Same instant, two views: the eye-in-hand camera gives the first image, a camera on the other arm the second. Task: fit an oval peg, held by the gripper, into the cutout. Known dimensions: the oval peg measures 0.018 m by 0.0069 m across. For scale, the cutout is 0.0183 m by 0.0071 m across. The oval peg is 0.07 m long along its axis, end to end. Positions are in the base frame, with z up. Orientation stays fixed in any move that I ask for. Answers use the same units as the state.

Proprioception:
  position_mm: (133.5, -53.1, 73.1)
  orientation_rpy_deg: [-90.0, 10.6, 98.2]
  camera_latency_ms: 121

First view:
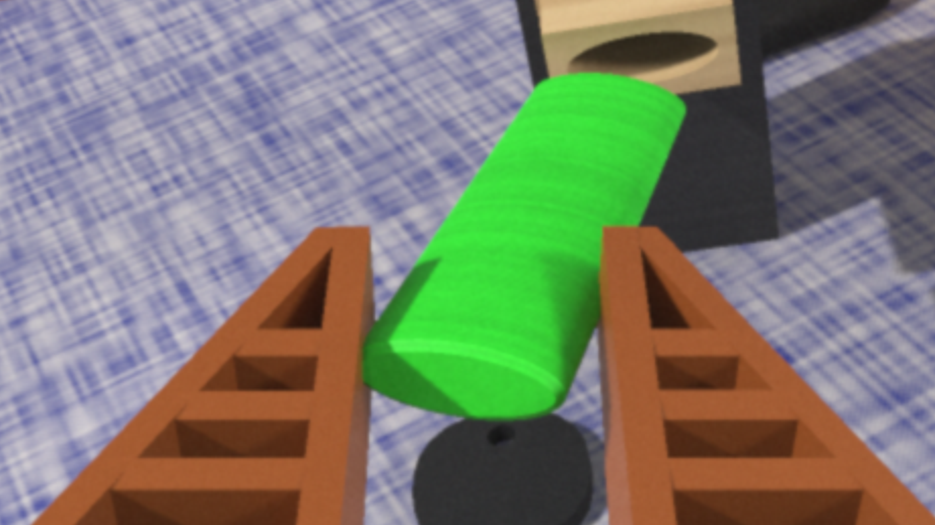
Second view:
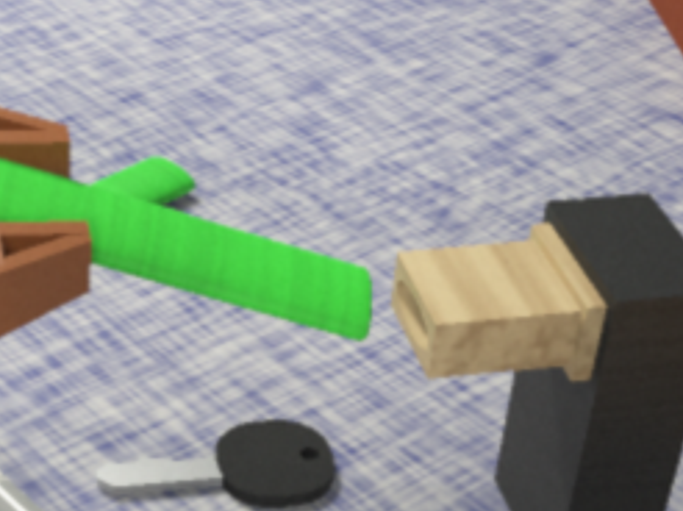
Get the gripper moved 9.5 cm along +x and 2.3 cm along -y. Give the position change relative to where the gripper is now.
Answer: (95.0, -23.0, 0.0)
